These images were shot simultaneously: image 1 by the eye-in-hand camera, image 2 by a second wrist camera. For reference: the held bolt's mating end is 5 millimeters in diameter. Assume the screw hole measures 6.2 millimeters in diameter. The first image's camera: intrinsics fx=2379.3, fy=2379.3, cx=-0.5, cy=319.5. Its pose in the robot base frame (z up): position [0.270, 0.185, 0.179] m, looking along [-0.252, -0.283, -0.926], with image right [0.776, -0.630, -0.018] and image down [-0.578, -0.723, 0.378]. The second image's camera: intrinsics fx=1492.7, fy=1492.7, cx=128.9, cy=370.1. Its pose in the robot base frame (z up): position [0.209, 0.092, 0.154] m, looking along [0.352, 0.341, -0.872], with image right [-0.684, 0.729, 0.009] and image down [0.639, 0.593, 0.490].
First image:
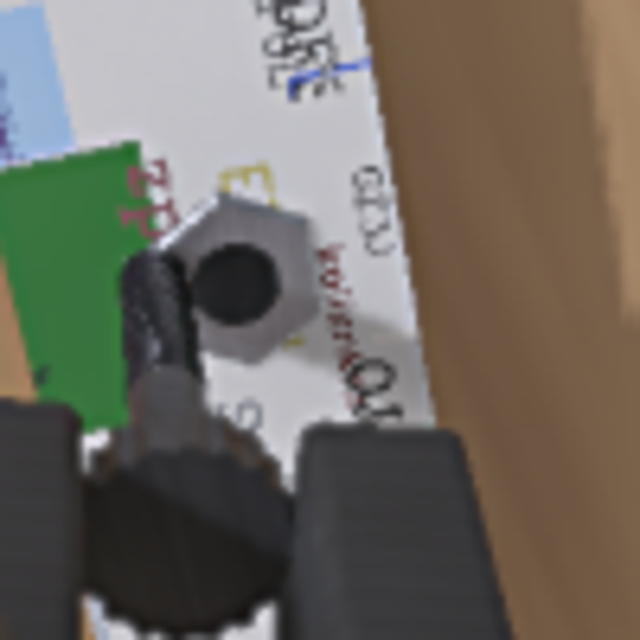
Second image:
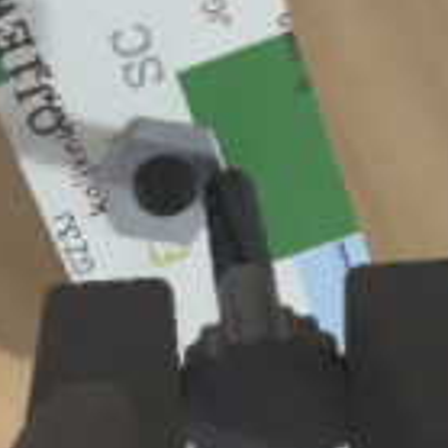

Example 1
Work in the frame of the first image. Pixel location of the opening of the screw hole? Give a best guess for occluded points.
(236, 284)
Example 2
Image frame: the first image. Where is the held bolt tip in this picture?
(153, 280)
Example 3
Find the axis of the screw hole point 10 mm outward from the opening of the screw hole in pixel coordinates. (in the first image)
(247, 341)
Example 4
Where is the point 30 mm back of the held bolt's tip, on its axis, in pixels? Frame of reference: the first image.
(176, 473)
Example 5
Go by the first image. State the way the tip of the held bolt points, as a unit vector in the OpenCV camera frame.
[0.02, -0.38, 0.93]
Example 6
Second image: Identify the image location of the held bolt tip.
(229, 192)
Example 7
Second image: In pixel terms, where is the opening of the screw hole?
(164, 186)
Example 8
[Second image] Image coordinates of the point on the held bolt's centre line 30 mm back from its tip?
(256, 351)
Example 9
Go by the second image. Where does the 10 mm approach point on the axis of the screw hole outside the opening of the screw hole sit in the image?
(168, 231)
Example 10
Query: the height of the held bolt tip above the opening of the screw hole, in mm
1.3 mm
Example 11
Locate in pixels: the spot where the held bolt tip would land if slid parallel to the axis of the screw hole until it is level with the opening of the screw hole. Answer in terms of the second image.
(228, 186)
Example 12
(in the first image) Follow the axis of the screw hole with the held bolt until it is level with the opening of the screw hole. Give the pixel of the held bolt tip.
(153, 273)
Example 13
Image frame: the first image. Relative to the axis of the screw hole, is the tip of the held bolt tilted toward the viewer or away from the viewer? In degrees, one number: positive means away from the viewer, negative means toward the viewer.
0
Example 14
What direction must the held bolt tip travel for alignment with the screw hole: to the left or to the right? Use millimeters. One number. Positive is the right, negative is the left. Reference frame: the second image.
-5.7
